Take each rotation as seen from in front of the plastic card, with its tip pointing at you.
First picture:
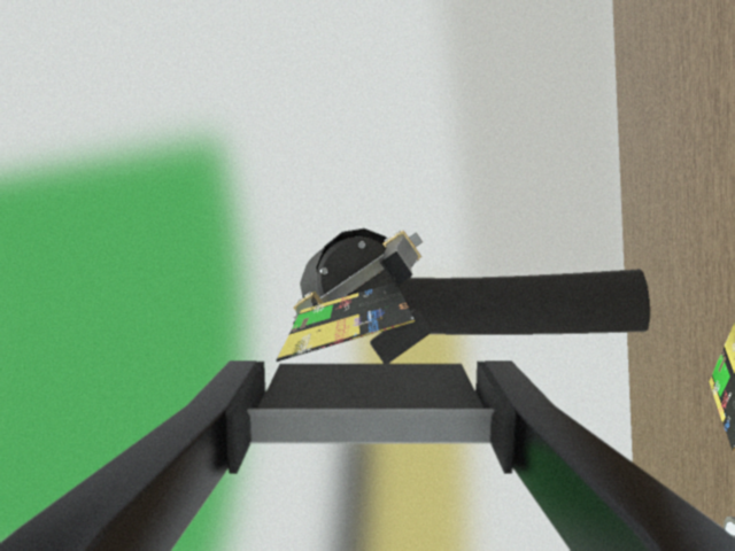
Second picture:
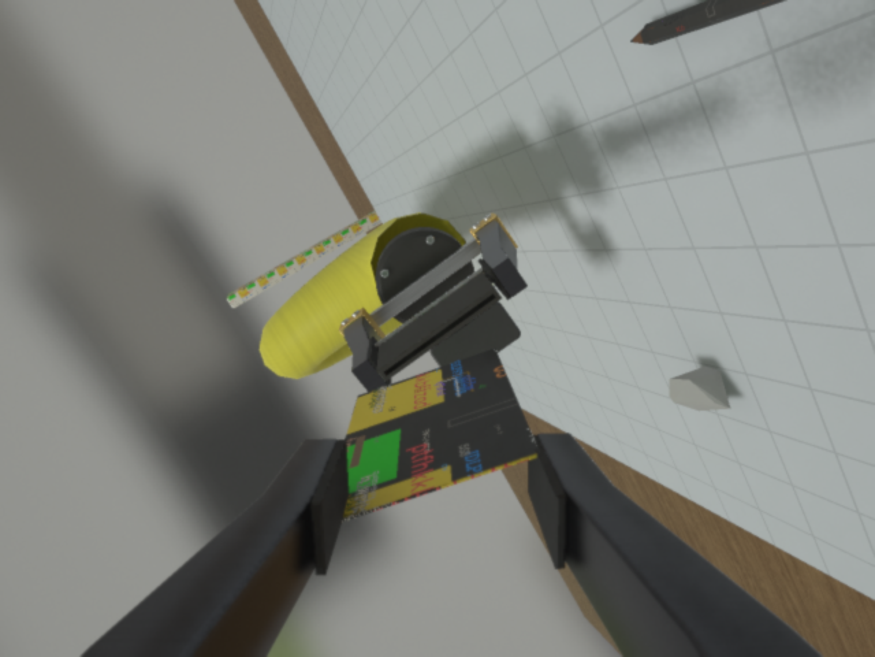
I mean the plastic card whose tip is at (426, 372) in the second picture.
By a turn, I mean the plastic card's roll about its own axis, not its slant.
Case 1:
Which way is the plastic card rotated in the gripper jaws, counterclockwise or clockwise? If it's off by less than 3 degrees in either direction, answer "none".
Clockwise
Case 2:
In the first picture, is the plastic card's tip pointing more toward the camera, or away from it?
Toward
